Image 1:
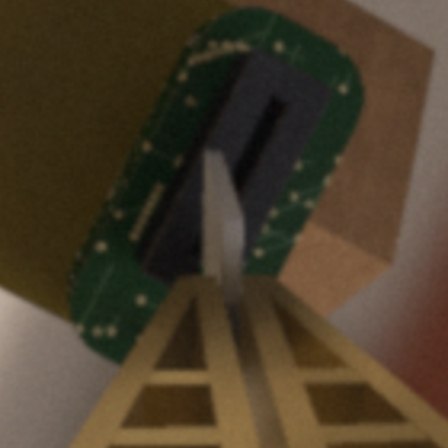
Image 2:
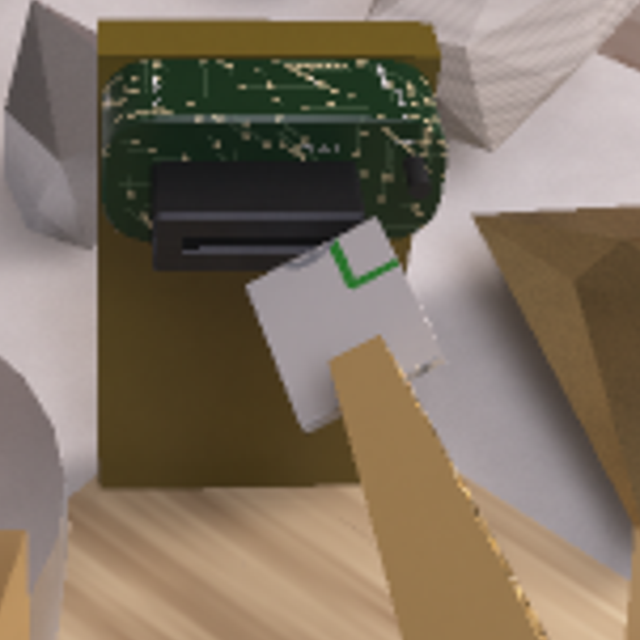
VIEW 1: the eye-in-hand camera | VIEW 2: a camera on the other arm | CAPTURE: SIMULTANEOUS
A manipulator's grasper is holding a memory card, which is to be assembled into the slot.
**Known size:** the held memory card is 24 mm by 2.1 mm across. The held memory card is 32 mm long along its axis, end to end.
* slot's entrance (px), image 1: (238, 179)
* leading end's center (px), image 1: (211, 238)
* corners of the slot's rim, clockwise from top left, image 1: (271, 95), (287, 104), (204, 263), (188, 255)
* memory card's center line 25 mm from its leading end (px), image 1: (225, 305)
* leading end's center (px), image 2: (312, 254)
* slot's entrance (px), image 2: (259, 244)
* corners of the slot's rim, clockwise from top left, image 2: (184, 239), (333, 238), (332, 250), (184, 251)
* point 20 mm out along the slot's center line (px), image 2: (269, 331)
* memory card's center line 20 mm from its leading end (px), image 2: (350, 339)
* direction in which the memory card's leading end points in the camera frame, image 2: [-0.24, -0.72, 0.65]
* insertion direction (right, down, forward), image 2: [-0.06, -0.73, 0.68]
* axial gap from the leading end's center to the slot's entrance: 2 mm
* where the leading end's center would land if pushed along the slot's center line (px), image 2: (311, 245)
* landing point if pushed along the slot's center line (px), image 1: (208, 235)

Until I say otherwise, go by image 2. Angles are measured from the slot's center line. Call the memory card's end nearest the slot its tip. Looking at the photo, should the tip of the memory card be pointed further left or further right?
It should be pointed further right.

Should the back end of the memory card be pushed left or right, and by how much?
Left, 11°

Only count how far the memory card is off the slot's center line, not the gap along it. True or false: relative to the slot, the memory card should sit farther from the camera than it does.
False

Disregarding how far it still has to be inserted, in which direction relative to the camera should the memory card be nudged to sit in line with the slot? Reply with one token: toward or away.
toward

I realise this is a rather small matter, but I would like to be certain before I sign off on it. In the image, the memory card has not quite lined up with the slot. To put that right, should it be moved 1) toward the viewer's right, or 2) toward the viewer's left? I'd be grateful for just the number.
2

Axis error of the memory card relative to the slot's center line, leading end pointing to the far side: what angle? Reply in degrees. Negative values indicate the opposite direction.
-2

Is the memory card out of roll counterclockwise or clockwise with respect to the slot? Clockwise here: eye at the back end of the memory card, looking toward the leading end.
counterclockwise

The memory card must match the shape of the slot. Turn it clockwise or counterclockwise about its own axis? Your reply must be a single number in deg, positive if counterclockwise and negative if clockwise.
-28
